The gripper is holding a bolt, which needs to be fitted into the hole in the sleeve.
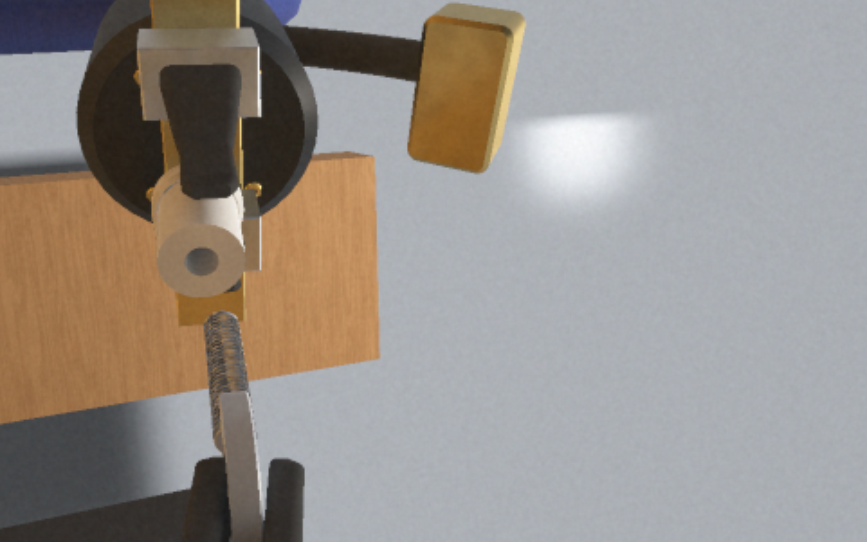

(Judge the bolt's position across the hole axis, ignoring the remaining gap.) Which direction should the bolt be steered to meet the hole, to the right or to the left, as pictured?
It should be steered to the left.

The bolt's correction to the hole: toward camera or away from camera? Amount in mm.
Away from camera, 3 mm.

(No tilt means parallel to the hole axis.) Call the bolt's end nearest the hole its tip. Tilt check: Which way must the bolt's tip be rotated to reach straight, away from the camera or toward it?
The tip must be rotated 2° toward the camera.

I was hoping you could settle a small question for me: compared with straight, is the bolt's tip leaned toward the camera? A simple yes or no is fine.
No
